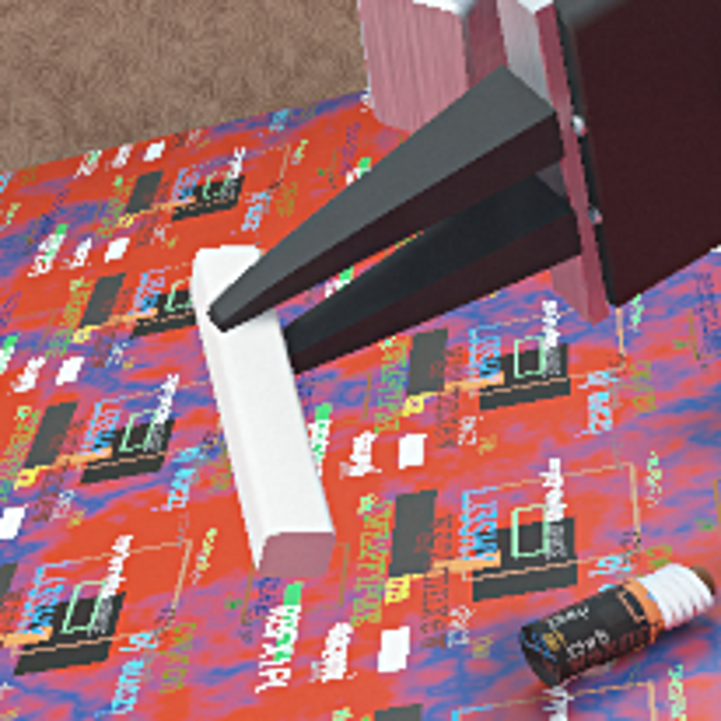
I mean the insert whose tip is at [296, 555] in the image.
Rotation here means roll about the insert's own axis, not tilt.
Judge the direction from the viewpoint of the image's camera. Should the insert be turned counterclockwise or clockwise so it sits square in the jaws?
counterclockwise

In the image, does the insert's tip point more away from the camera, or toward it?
toward

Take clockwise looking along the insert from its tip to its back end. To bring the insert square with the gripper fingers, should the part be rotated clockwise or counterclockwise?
counterclockwise
